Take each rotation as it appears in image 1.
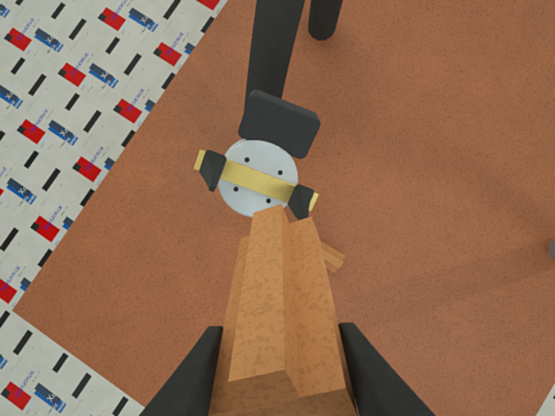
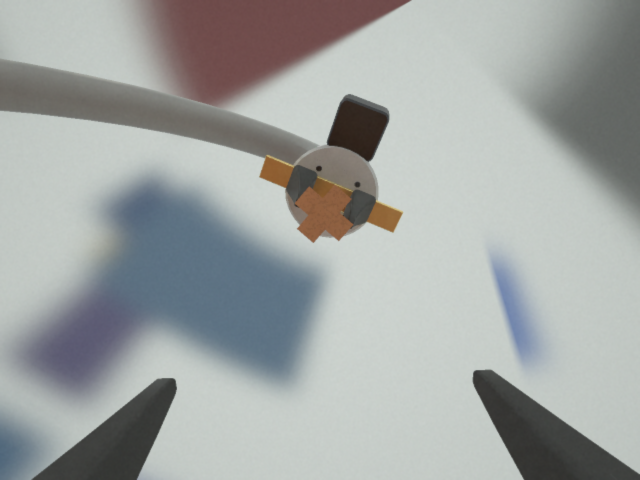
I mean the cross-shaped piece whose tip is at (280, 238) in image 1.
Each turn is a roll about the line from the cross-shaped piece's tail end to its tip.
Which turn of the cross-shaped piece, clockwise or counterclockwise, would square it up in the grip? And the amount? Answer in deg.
Clockwise, 18°
